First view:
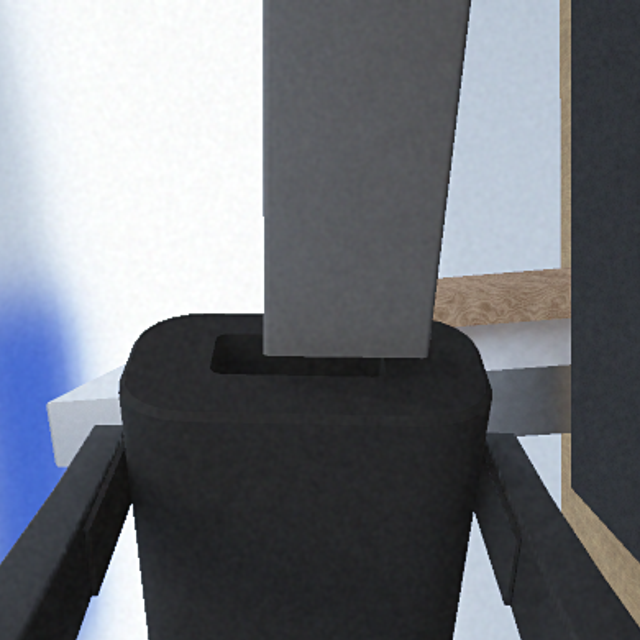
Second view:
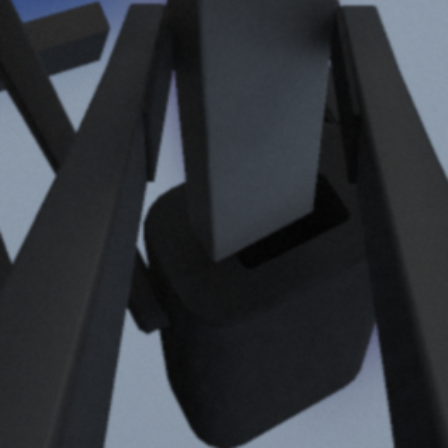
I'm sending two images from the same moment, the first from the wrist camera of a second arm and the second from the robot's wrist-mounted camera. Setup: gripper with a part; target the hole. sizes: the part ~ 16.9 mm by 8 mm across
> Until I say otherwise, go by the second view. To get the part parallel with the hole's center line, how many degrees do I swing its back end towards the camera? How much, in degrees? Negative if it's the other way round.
0
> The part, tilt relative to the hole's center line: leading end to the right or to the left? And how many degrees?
right, 1 degree
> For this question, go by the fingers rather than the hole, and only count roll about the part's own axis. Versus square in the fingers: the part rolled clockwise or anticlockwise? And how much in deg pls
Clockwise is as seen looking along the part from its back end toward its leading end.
anticlockwise, 31 degrees
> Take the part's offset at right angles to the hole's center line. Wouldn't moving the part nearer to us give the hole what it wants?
No
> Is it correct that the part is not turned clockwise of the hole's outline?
Yes
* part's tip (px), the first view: (344, 339)
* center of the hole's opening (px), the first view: (298, 354)
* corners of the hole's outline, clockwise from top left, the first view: (217, 333), (381, 336), (386, 377), (208, 373)
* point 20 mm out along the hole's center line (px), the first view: (301, 164)
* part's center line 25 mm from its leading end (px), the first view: (359, 81)
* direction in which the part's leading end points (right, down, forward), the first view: [-0.02, 0.81, 0.59]
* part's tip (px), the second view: (251, 214)
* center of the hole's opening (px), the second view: (284, 219)
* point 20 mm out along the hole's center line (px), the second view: (291, 146)
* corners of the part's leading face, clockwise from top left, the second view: (187, 219), (285, 169), (314, 209), (214, 263)
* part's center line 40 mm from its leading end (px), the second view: (252, 42)
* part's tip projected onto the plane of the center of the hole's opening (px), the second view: (250, 223)
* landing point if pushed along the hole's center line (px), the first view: (343, 362)
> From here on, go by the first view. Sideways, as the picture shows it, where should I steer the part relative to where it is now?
Further left
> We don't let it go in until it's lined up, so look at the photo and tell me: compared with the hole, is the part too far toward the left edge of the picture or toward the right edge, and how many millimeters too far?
Toward the right edge, 5 mm
